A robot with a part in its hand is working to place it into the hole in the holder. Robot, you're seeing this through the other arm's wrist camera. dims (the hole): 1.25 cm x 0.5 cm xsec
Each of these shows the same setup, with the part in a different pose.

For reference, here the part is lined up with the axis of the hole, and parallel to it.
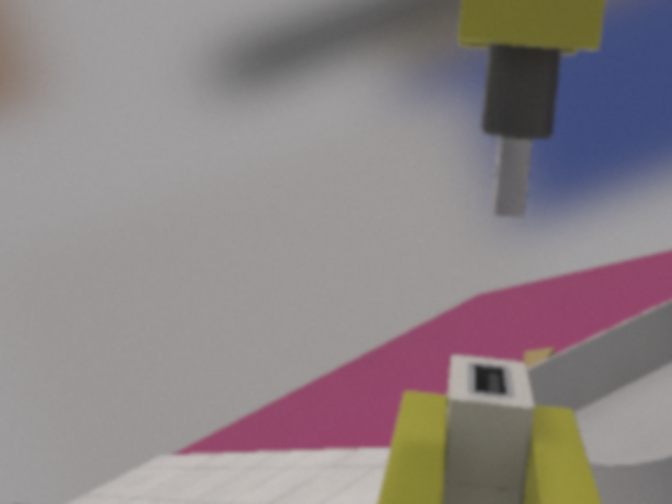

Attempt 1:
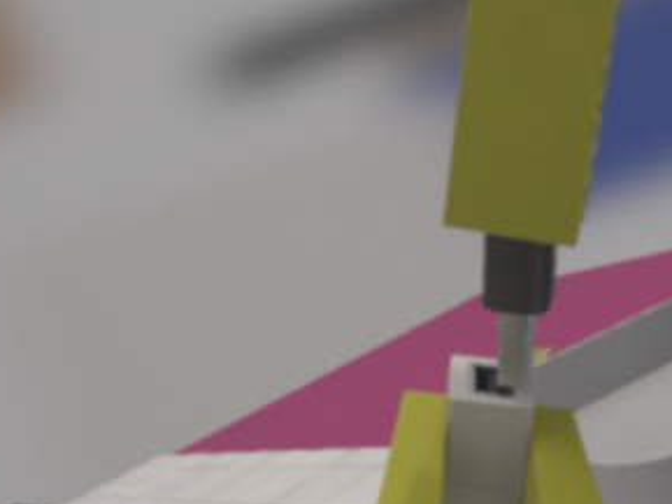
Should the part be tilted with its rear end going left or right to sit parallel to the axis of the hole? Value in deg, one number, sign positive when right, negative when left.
3
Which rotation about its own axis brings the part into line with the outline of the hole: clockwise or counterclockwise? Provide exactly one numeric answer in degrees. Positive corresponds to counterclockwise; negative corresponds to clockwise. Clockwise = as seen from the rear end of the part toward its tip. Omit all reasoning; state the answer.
11
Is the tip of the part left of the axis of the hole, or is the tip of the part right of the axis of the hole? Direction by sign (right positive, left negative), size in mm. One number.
4

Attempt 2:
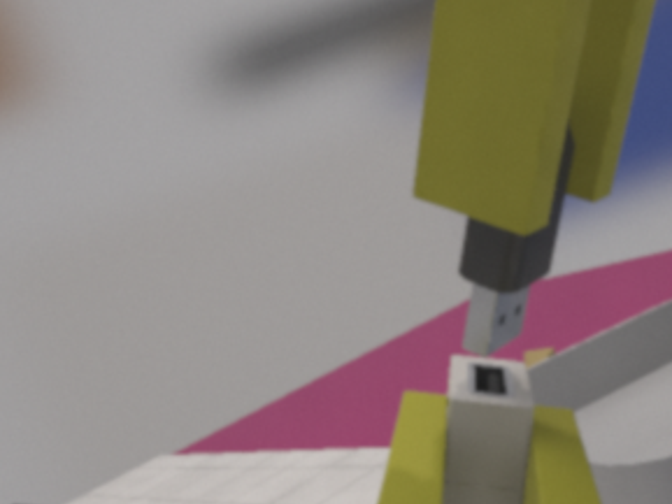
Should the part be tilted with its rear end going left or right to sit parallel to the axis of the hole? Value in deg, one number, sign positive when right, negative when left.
-4
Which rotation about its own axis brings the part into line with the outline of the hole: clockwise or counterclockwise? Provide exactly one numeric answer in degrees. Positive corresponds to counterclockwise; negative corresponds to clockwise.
30
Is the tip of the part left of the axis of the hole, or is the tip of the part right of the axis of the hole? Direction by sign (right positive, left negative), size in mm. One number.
0

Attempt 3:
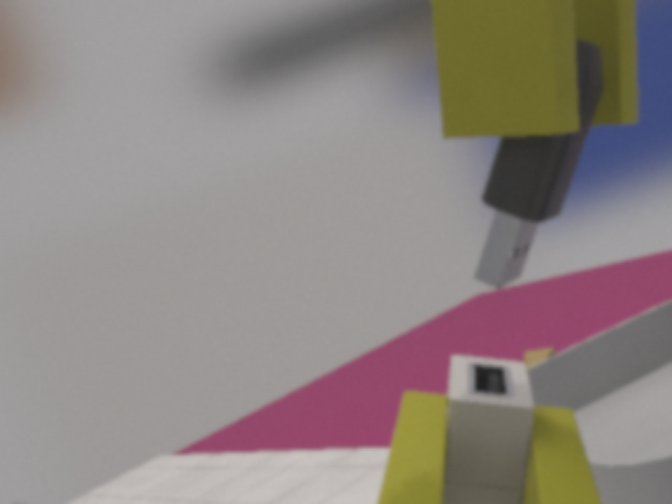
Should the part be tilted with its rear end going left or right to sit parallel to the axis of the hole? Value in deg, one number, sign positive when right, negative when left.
-12
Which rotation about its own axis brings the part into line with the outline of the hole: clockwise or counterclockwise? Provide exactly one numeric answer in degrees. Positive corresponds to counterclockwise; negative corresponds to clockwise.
21
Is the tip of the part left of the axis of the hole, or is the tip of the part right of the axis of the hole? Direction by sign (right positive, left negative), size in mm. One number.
0

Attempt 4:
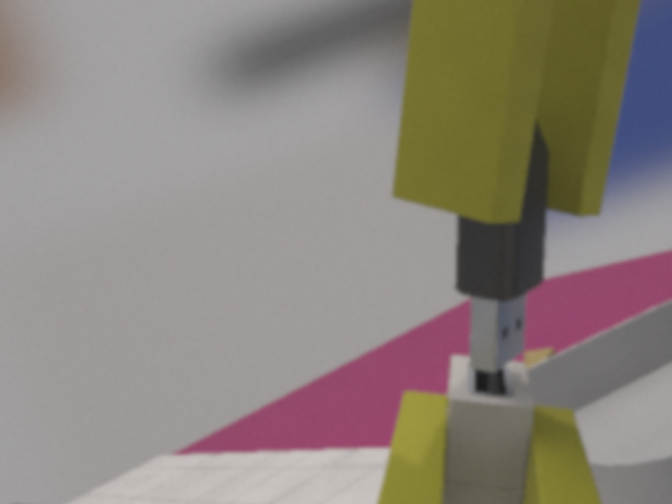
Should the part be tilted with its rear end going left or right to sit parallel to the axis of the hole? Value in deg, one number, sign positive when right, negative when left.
3
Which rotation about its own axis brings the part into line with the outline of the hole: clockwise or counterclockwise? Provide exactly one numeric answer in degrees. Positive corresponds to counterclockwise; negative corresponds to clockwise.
26
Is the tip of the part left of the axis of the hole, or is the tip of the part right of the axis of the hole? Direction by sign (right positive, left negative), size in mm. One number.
1

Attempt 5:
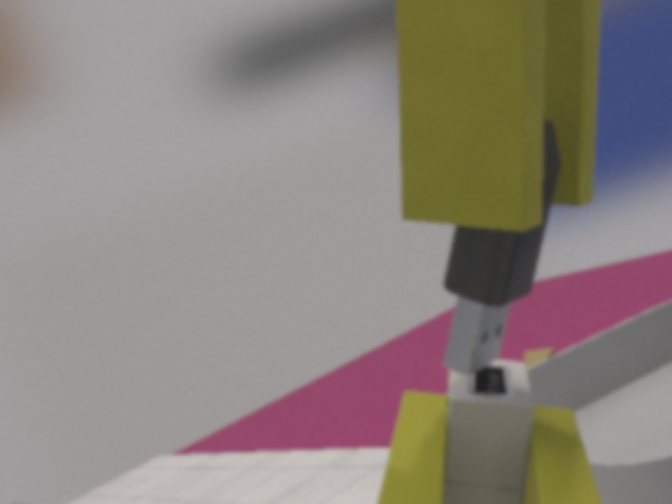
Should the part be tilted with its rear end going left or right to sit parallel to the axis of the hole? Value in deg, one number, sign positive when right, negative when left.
-7
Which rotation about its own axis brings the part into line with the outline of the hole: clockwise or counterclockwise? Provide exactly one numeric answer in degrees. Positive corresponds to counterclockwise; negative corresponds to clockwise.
25
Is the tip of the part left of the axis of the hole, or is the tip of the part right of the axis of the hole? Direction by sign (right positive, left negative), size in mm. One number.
-3

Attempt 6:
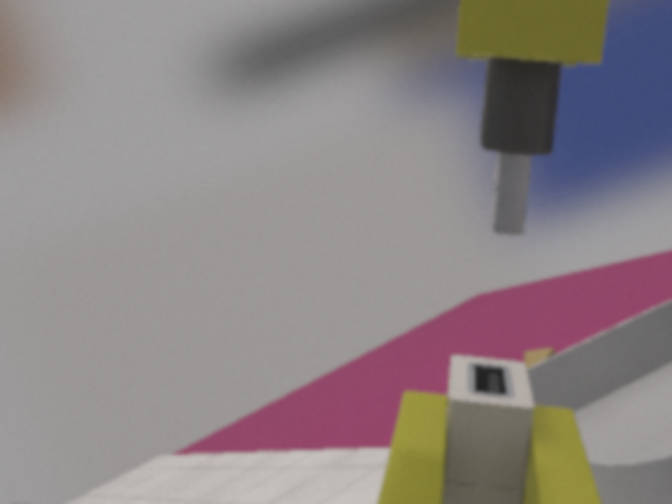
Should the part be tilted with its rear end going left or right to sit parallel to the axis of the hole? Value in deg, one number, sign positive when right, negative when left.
0
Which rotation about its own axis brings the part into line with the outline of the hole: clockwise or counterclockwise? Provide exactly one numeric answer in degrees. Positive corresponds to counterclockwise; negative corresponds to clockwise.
0

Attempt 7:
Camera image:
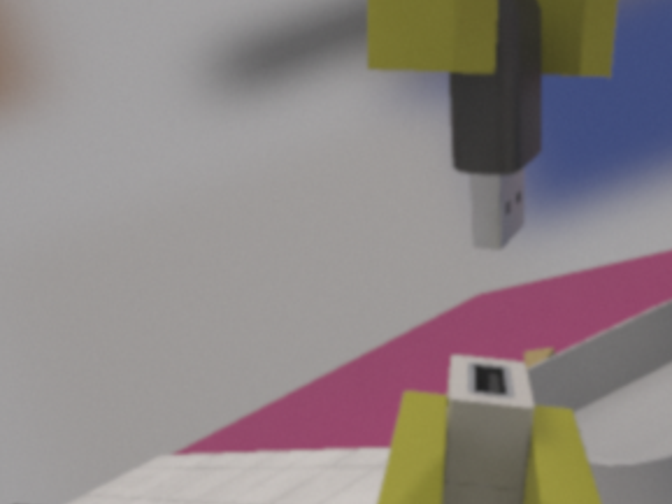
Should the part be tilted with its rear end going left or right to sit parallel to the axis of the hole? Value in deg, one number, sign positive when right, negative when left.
6
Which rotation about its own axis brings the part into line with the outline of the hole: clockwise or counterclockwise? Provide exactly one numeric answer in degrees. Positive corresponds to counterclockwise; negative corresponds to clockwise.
21
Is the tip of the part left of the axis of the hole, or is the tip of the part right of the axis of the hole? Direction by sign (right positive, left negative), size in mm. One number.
-1
